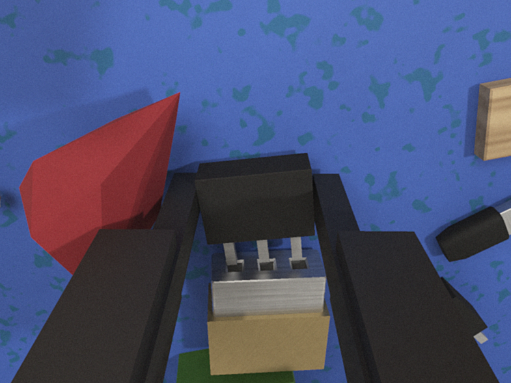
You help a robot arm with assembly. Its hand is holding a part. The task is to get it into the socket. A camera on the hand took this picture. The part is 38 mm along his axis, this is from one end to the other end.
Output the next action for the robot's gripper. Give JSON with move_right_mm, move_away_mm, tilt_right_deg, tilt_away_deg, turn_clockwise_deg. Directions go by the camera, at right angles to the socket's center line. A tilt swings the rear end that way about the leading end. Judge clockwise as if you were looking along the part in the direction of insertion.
{"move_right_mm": 1.0, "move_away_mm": 0.2, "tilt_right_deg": 7, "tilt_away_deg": 1, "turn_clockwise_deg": -4}
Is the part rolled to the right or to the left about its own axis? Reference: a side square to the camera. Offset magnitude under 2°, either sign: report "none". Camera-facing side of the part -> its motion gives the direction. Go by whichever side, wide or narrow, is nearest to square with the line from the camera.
Left
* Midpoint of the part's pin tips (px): [264, 259]
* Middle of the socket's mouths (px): [267, 264]
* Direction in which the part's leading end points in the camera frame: [0.12, 0.87, 0.49]
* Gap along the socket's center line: 2.6 mm
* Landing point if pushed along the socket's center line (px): [264, 264]
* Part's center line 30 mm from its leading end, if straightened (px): [265, 187]
